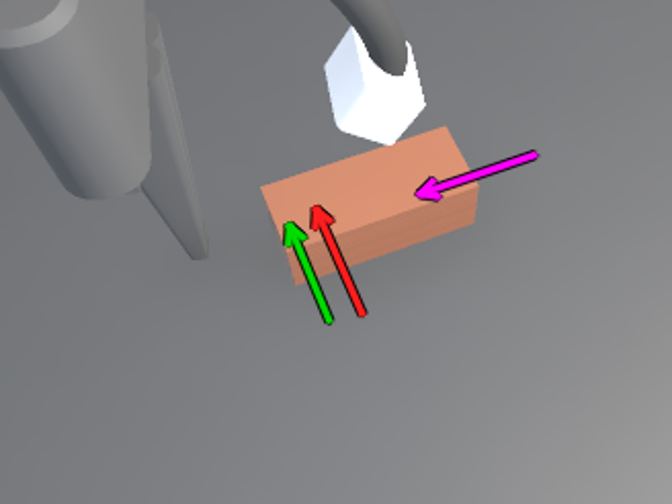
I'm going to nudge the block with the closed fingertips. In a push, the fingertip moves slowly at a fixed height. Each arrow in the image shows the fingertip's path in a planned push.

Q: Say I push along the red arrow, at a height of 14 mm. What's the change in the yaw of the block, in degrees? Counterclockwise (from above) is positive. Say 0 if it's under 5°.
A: -33
